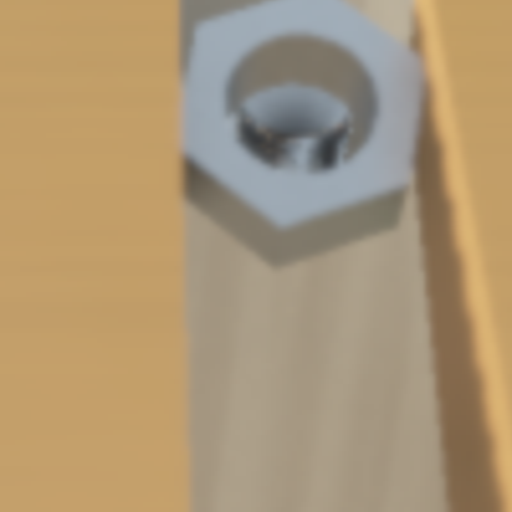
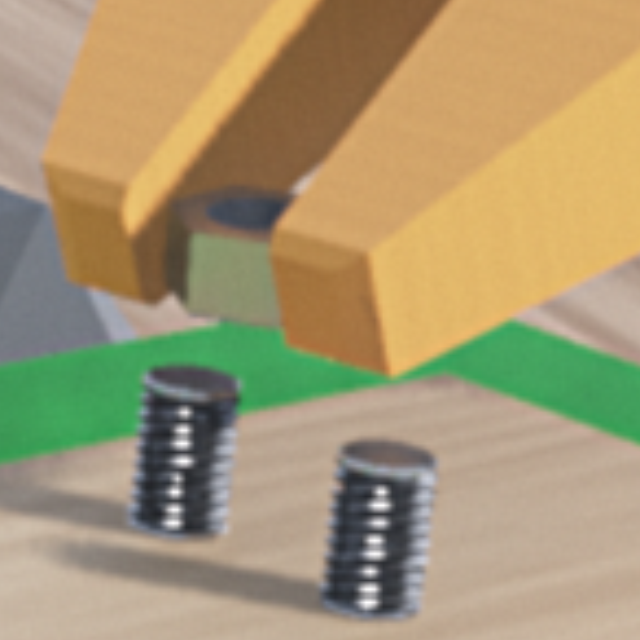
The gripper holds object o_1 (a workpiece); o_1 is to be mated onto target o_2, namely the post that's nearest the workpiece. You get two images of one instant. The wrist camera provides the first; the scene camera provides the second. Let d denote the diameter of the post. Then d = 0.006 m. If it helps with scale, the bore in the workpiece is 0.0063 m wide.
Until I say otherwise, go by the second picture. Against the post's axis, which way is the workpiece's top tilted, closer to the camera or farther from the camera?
Closer
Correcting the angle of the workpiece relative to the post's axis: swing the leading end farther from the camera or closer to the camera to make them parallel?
Closer
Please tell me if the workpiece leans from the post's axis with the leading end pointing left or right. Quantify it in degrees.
Right, 2°
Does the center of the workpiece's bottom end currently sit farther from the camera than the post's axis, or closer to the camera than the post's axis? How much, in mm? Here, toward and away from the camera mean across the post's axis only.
Farther, 4.0 mm
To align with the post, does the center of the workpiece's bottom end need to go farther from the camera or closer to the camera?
Closer
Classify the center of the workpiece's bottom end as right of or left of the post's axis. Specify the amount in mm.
Right, 3.0 mm
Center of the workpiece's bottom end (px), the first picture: (294, 152)
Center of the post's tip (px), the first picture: (294, 77)
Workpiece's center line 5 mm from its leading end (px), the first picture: (301, 103)
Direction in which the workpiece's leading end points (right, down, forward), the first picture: [0.00, 0.46, 0.89]
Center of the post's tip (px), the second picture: (193, 378)
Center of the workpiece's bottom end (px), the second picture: (253, 299)
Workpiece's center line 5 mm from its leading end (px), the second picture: (259, 216)
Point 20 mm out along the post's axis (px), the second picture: (230, 37)
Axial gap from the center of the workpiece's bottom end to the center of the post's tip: 3.9 mm
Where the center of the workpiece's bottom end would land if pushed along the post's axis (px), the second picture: (246, 364)
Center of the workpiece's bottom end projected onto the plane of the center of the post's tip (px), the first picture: (289, 181)
